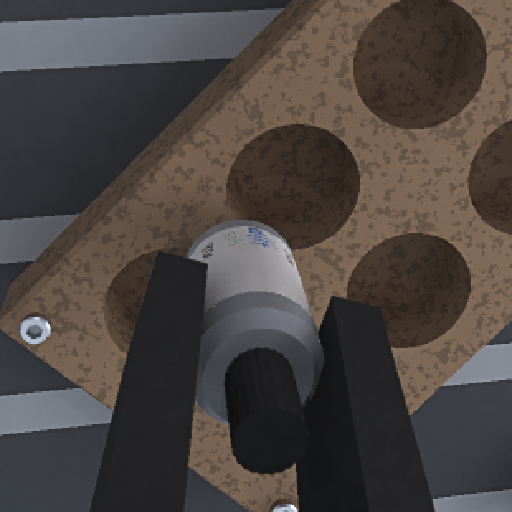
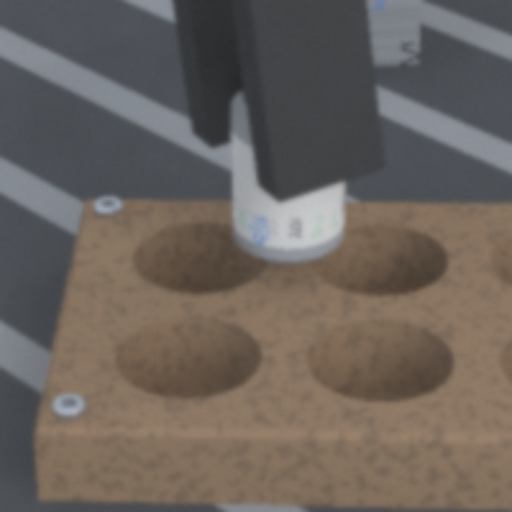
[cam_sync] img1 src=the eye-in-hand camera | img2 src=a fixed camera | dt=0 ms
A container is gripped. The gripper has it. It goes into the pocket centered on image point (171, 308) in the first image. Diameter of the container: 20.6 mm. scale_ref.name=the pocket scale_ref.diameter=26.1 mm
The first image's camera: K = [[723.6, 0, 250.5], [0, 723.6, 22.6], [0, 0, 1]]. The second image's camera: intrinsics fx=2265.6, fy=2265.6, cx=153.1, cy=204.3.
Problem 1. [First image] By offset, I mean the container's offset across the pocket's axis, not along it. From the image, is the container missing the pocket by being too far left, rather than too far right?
No
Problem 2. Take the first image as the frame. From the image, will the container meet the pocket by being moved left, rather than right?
Yes
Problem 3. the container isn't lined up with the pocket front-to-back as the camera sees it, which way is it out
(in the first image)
forward, toward the camera
